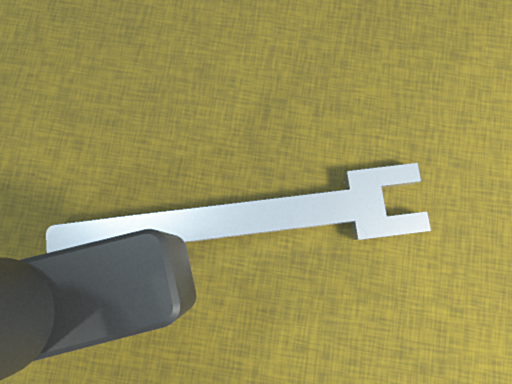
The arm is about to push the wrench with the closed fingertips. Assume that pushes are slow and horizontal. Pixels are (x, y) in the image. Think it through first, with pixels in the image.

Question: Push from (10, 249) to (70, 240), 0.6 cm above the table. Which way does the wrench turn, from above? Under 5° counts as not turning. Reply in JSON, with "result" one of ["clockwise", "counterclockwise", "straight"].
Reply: Center of mass: (254, 217)
Looking along the push, its line passes 0.3 cm left of the center of mass.
That leaves almost no lever to turn it.
Answer: {"result": "straight"}
